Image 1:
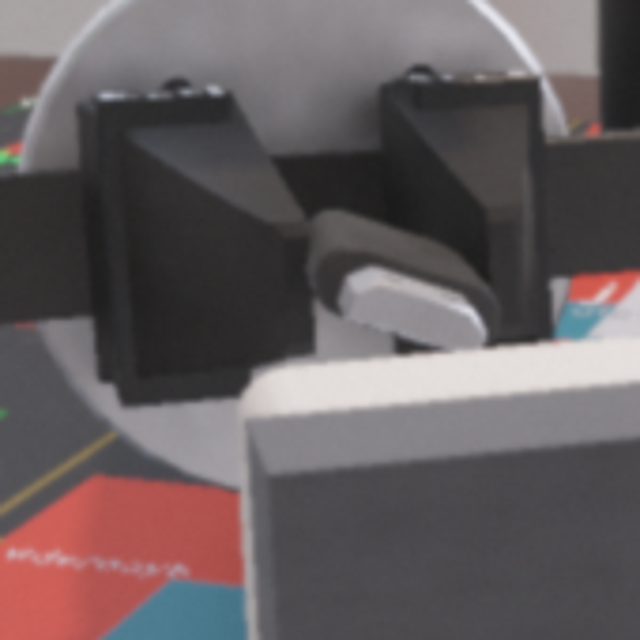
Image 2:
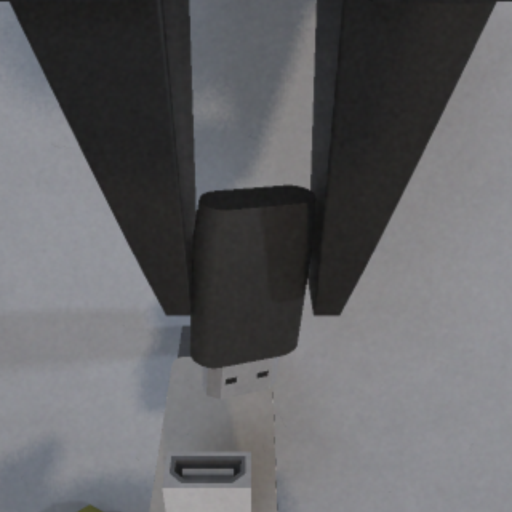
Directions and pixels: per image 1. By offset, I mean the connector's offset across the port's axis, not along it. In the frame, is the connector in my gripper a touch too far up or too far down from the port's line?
up
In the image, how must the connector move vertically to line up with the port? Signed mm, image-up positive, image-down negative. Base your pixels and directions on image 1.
-1.7 mm
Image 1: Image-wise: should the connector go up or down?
Down
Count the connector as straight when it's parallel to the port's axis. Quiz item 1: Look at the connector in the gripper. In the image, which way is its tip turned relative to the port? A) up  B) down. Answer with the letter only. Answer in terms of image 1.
A
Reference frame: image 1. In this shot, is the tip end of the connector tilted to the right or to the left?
It's tilted to the left.
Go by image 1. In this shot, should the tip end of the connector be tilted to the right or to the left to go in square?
It should be tilted to the right.
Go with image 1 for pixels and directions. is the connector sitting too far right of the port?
yes
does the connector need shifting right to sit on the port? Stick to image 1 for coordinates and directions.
no
